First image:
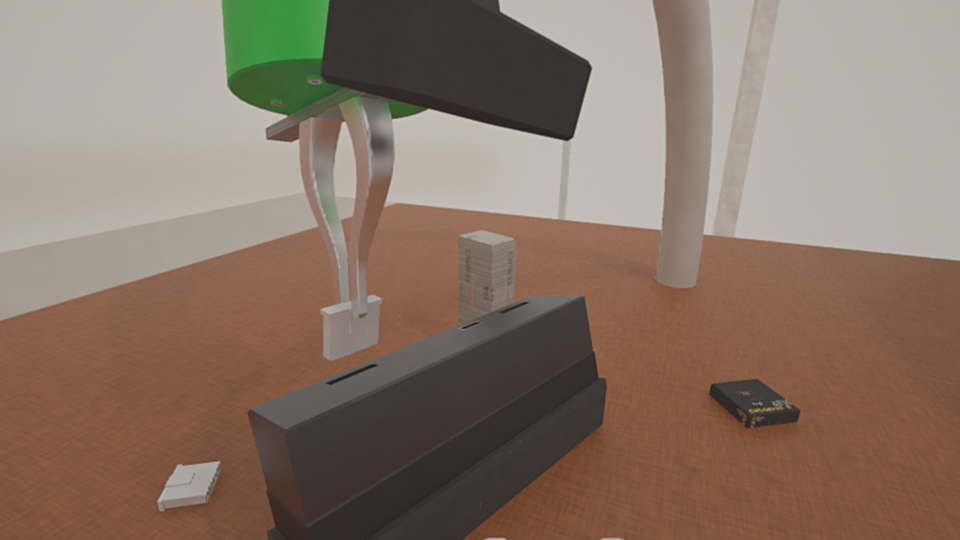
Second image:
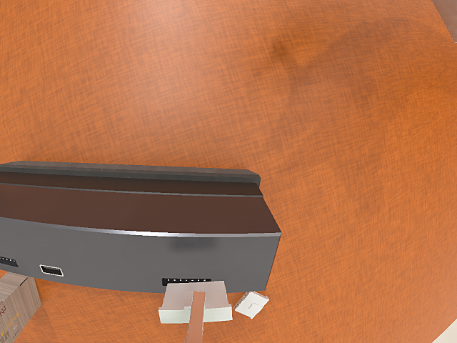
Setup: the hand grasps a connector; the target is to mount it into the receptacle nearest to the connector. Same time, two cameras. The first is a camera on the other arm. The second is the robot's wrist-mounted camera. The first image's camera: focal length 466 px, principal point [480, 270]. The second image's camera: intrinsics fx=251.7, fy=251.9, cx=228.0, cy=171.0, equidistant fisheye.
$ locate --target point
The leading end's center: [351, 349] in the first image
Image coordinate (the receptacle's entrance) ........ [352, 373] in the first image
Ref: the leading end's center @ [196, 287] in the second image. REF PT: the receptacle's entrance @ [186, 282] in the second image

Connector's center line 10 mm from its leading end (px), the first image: [352, 328]
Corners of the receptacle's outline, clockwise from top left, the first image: [324, 383], [372, 363], [379, 365], [330, 385]
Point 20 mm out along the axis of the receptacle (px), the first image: [343, 331]
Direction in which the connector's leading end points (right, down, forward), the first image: [-0.11, 0.94, 0.32]
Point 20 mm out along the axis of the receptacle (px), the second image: [187, 315]
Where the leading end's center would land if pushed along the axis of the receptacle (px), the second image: [194, 265]
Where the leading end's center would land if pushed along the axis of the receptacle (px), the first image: [358, 380]

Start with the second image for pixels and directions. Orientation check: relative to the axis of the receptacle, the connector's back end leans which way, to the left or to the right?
Left

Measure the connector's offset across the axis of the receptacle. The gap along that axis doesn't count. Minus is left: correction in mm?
-4.2 mm

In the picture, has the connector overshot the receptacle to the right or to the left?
It has overshot to the right.

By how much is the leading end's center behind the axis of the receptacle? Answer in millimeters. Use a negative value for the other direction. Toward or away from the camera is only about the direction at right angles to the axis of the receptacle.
-12.1

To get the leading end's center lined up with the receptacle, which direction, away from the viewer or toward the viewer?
Away

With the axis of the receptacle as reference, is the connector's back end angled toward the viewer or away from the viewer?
Toward

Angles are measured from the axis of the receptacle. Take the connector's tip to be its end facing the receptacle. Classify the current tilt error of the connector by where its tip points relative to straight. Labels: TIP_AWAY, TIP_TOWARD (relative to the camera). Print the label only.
TIP_AWAY

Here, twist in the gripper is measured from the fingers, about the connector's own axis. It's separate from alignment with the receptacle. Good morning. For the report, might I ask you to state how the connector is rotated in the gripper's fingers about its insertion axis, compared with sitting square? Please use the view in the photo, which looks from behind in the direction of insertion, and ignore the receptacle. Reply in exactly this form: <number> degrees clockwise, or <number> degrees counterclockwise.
7 degrees counterclockwise

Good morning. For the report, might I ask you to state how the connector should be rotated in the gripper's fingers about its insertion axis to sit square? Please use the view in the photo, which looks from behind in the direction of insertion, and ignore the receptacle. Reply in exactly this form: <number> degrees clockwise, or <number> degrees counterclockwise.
7 degrees clockwise

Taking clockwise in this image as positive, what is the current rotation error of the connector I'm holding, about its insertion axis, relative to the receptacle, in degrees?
-6°

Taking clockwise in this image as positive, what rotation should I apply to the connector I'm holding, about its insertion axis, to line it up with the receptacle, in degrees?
+6°

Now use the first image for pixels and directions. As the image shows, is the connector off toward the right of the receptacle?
Yes

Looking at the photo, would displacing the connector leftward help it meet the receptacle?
Yes
